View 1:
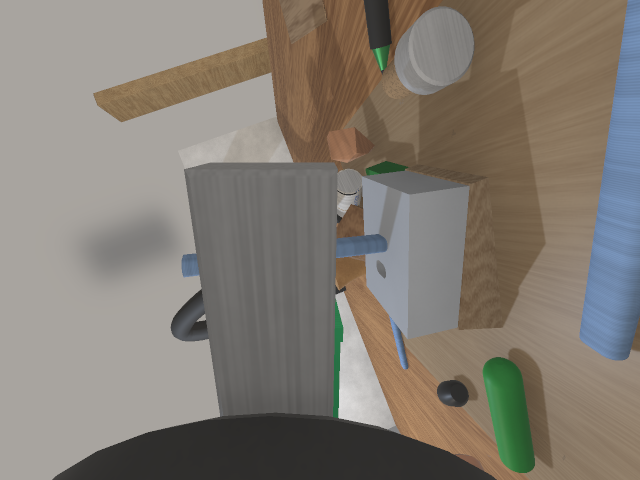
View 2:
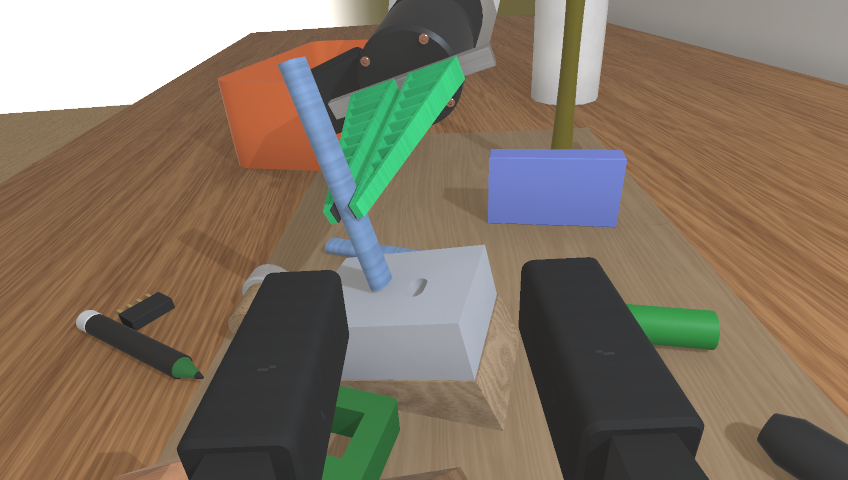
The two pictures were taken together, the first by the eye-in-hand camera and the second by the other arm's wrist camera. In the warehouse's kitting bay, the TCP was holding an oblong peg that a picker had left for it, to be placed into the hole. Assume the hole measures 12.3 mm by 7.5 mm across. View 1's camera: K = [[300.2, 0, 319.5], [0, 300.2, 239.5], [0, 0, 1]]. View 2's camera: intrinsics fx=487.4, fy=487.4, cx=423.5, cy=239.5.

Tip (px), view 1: (381, 242)
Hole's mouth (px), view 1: (380, 268)
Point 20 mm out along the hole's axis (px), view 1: (343, 276)
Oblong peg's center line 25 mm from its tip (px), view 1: (332, 248)
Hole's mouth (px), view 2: (416, 287)
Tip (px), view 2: (381, 283)
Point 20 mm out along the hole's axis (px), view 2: (401, 242)
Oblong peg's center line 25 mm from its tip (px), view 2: (358, 226)
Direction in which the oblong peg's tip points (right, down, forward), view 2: [0.32, 0.89, 0.32]
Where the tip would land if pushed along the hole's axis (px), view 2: (382, 285)
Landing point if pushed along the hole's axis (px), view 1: (382, 242)

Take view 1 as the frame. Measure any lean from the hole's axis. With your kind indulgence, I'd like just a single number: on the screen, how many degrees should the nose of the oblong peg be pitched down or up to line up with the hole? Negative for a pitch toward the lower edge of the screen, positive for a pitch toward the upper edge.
+2.6°

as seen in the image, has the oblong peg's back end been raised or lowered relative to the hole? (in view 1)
it's been raised.

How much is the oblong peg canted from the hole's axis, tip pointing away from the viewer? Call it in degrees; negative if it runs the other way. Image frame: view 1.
7.2

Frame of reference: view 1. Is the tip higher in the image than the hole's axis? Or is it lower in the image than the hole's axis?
Higher

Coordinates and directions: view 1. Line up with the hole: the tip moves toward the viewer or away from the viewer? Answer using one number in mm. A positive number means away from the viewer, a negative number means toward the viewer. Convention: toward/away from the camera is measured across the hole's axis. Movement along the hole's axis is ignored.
9.6

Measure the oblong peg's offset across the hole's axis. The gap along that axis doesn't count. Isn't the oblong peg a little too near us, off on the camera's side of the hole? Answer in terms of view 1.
Yes

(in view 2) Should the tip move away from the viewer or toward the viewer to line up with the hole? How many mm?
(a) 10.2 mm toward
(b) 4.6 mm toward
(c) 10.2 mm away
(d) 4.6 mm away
a

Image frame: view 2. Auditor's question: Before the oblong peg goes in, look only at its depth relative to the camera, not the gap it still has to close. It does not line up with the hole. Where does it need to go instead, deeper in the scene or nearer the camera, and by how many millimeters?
Nearer the camera, 10.2 mm

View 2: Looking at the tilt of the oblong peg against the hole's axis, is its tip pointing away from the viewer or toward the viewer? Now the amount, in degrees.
7.3° toward

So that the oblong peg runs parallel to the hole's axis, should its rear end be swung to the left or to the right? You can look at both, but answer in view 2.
Right

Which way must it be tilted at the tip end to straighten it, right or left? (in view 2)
left
